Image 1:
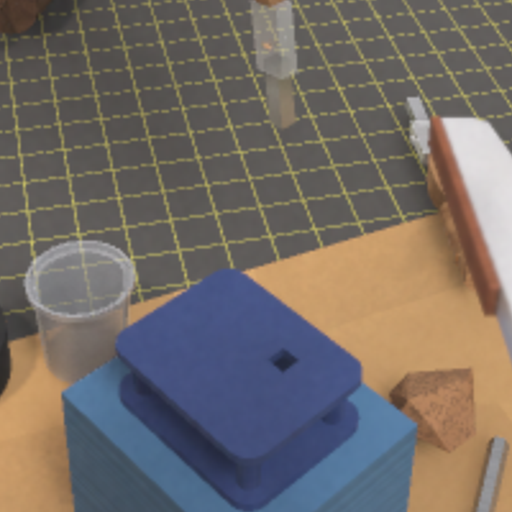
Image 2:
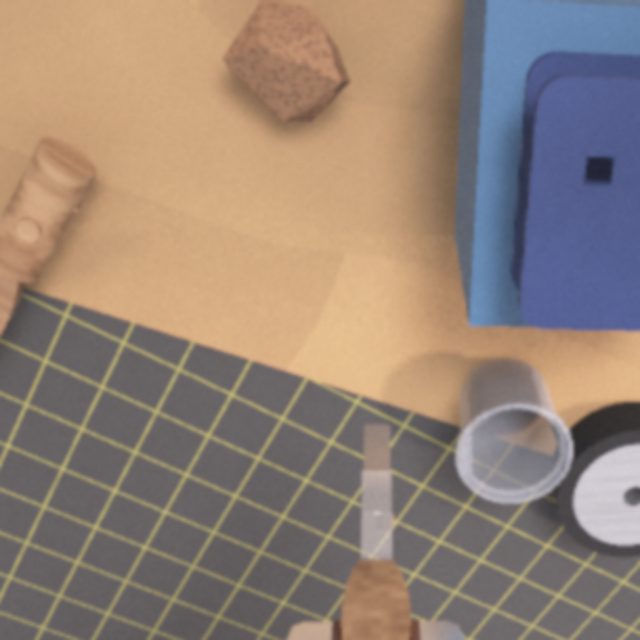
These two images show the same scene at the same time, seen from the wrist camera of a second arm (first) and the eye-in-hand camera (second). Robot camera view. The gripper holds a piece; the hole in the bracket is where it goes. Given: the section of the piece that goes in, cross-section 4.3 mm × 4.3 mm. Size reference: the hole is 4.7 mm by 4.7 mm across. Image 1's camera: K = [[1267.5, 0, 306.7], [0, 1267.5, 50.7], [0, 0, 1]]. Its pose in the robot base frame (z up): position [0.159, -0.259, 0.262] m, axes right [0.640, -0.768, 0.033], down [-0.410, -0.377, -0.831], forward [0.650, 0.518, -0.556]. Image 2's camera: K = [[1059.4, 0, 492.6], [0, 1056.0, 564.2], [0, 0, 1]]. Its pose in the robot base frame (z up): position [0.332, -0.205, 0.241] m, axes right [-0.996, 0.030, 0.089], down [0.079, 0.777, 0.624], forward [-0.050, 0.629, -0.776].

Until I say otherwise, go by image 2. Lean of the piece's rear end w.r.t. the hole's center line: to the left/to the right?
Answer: left

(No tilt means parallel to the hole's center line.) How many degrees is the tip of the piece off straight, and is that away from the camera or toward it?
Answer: 9°, toward the camera

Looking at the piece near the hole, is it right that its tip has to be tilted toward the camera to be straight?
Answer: No

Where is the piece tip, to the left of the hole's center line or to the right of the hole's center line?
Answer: left

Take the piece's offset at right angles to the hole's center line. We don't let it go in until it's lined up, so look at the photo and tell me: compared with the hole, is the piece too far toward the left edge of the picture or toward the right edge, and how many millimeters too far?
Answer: Toward the left edge, 46 mm

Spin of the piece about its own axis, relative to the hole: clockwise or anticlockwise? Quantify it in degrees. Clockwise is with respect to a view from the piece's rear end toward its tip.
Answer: 0 deg

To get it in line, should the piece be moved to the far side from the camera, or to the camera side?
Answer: To the camera side, 30 mm.

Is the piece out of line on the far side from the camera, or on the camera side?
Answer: On the far side from the camera, 30 mm.

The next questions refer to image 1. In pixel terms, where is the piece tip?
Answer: [282, 123]

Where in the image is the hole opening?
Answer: [283, 360]

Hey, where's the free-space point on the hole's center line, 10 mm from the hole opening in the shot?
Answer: [284, 325]

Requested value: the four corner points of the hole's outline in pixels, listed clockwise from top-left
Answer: [267, 359], [283, 348], [299, 360], [282, 372]

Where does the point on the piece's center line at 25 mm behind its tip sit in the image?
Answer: [273, 26]

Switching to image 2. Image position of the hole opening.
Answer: [599, 171]

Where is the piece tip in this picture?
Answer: [377, 433]

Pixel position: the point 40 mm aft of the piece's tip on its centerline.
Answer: [376, 613]

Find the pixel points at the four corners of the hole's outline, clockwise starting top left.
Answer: [587, 156], [614, 157], [610, 185], [583, 184]

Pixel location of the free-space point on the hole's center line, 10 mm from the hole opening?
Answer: [609, 191]

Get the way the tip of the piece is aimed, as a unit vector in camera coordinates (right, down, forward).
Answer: [-0.07, -0.74, 0.66]

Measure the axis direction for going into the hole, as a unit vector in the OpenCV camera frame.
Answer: [-0.09, -0.62, 0.78]

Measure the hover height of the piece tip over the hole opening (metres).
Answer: 0.020 m

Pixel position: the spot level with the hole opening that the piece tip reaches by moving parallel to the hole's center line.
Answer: [376, 377]

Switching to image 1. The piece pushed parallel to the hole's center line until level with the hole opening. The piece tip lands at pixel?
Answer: [281, 190]
